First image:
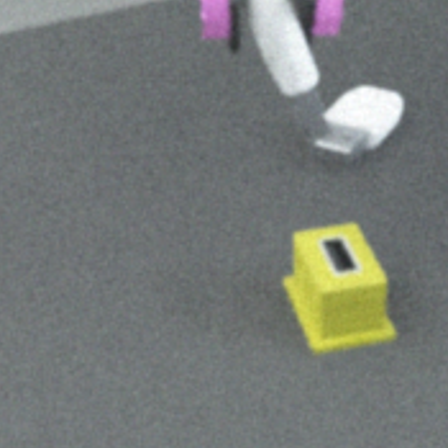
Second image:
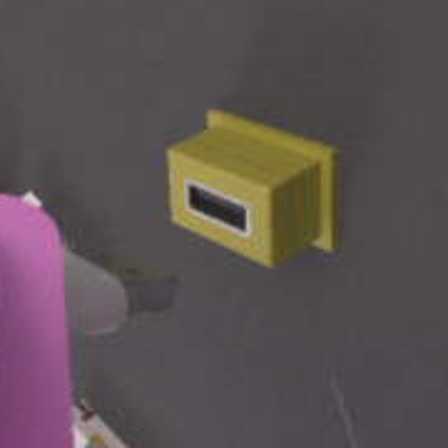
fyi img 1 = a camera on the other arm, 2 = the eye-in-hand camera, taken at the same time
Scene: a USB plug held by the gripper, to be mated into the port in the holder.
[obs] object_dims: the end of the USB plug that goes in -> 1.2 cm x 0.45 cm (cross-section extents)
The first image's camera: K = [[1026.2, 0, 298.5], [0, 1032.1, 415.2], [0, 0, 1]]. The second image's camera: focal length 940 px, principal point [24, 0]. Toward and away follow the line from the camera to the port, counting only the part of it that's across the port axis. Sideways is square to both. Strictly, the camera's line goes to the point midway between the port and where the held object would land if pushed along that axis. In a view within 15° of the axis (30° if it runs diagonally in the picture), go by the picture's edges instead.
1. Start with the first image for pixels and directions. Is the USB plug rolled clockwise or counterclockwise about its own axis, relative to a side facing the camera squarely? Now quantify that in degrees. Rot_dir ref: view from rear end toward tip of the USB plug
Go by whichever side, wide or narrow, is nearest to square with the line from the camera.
5 deg counterclockwise
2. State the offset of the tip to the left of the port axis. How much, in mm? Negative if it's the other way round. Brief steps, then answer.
Tip at [314, 126], port at [339, 255]
Gap along the axis ≈ 25.3 mm
Pushed straight in, it lands at [313, 234]
Its miss has a component of 26.0 px left
Scale that way ≈ 4.72 px/mm
Offset = 26.0 / 4.72 = 5.5 mm
Final answer: 5.5
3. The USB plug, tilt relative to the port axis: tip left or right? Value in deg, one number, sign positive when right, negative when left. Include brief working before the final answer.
Tip at [314, 126]
20 mm back along its center line: [278, 36]
If it were straight, that would be at [314, 25]
The difference has a component of 36.5 px left
At about 5.44 px/mm, that's 36.5 / 5.44 = 6.7 mm
Its rear end leans asin(6.7 / 20) = 20° that way, so its tip points right
Final answer: 20
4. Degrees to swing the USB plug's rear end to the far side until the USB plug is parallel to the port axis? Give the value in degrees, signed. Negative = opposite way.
5
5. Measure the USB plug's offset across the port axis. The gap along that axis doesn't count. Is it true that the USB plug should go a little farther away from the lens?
No
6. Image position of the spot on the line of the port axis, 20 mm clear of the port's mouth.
[341, 170]
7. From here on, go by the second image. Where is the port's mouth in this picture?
[216, 207]
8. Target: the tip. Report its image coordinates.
[143, 276]
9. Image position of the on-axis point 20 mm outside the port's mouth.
[128, 257]
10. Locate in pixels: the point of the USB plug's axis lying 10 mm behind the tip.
[93, 284]
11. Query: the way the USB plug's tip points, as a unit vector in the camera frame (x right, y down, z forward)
[0.75, 0.09, 0.65]
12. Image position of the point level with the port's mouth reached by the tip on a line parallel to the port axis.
[259, 207]
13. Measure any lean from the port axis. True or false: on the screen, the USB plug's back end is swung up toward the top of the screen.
True
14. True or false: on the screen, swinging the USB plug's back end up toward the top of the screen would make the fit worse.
True
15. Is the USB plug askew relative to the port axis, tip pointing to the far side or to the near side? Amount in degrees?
14 deg to the far side
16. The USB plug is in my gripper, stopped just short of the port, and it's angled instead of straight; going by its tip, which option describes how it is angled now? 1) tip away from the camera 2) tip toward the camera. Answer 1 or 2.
1
